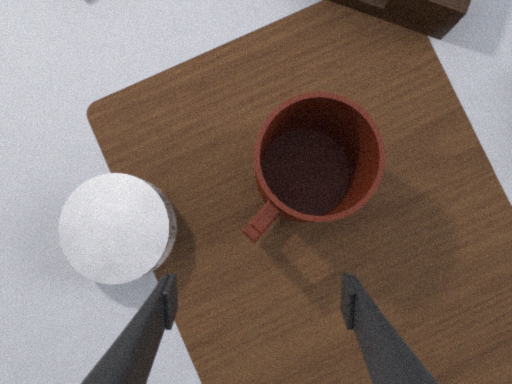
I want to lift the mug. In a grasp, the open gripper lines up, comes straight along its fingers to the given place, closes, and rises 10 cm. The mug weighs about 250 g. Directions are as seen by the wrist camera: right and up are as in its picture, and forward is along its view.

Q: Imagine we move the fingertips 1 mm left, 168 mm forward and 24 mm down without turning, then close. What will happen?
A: The fingers miss it, and close on air.

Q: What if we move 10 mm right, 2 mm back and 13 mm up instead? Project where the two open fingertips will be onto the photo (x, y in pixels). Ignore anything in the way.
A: (205, 257) and (370, 257)

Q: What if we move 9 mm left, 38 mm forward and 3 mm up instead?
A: (173, 266) and (305, 265)

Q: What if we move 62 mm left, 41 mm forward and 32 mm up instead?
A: (58, 202) and (189, 202)

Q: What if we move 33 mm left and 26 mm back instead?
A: (56, 309) and (250, 309)
